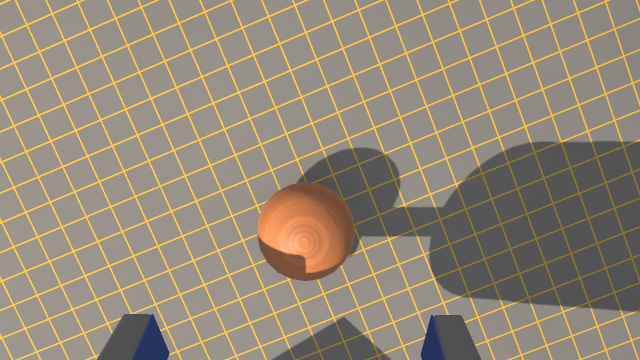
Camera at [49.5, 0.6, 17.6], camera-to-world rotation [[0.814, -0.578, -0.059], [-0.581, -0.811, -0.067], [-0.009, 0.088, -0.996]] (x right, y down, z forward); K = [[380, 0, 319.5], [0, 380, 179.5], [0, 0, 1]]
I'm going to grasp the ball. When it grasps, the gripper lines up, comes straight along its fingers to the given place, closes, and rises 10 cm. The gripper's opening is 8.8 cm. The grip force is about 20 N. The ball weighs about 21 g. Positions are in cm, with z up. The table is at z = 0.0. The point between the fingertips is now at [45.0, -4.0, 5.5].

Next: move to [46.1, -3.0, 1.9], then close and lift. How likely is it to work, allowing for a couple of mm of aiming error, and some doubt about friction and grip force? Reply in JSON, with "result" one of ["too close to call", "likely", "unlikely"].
{"result": "likely"}

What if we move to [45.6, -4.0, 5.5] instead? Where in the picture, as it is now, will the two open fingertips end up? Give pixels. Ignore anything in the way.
[175, 324] and [439, 325]

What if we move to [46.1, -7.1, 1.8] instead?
[262, 335] and [465, 336]

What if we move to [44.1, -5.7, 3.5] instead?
[193, 357] and [418, 358]

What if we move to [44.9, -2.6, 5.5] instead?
[134, 304] and [399, 304]

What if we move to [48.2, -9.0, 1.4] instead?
[327, 337] and [524, 337]
